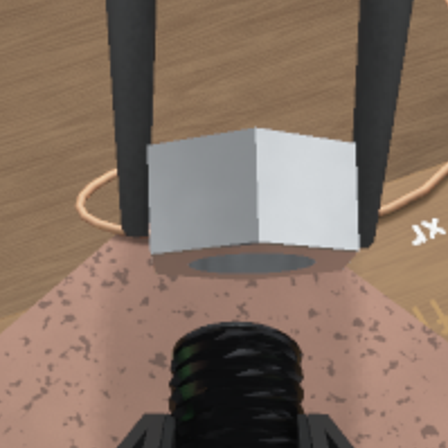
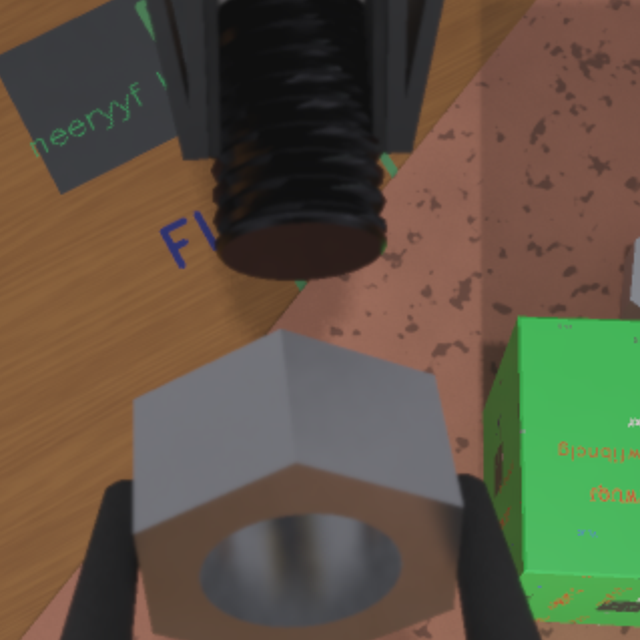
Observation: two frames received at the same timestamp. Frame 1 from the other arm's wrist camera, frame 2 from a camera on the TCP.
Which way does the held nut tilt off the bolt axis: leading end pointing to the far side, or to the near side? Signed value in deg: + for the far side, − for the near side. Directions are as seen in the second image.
24
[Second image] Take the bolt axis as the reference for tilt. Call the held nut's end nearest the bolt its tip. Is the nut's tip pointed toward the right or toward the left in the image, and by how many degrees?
Toward the left, 3°
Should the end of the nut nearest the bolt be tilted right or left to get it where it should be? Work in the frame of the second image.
right
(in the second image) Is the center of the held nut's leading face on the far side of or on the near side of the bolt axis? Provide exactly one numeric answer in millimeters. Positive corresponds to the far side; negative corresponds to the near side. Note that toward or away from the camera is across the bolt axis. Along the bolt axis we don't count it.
6
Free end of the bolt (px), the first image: [236, 352]
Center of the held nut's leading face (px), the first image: [252, 264]
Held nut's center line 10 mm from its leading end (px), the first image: [250, 202]
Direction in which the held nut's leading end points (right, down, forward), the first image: [0.03, 1.00, -0.04]
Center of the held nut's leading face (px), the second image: [286, 439]
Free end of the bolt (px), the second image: [301, 253]
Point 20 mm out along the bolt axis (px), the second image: [311, 429]
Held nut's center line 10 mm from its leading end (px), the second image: [294, 515]
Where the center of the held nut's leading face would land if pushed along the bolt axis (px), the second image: [278, 272]
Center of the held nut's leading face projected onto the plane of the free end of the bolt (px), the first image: [252, 371]
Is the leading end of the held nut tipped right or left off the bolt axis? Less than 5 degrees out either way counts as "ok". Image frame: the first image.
ok
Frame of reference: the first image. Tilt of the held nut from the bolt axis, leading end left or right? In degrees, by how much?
2 degrees right
